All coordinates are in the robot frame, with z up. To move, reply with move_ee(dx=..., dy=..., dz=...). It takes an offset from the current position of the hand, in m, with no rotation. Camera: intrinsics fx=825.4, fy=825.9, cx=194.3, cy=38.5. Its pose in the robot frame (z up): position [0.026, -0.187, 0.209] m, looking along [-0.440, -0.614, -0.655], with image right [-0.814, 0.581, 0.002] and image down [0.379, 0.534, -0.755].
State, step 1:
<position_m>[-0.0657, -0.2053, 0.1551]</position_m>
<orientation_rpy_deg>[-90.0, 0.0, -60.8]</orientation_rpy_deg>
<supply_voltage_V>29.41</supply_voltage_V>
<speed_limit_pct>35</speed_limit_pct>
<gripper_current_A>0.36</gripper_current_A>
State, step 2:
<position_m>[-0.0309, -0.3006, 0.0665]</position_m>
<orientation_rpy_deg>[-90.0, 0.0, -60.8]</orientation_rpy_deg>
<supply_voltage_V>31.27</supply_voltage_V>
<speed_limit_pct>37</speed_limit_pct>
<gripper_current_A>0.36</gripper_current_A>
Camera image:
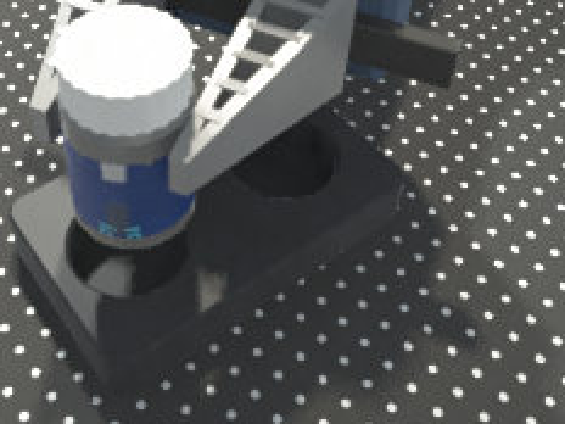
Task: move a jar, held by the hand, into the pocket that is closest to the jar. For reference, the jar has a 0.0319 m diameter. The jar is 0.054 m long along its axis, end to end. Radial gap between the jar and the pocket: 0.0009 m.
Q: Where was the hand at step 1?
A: [-0.0657, -0.2053, 0.1551]
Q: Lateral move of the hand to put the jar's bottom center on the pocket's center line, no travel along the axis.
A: move_ee(dx=0.0010, dy=-0.0030, dz=0.0000)
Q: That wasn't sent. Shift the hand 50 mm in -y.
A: move_ee(dx=0.0000, dy=-0.0500, dz=0.0000)
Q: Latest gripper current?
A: 0.36 A
